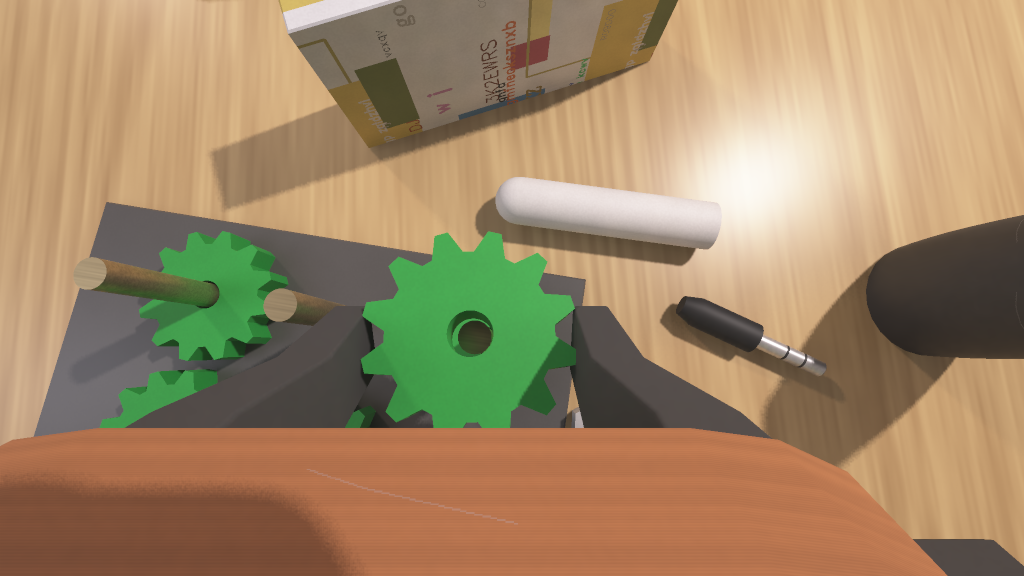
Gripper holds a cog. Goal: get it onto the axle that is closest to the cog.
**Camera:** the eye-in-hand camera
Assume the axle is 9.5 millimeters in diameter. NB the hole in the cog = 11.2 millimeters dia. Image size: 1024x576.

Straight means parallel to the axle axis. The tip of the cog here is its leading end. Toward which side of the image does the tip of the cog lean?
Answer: Left
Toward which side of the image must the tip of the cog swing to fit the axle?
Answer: Right
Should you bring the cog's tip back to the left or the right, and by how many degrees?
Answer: The right, 2°
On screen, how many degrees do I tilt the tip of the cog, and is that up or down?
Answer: 4°, up
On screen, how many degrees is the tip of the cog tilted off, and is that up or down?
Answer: 4°, down
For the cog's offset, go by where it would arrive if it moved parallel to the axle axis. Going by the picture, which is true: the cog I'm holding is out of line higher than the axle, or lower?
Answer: lower
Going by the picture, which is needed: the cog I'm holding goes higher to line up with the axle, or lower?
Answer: higher
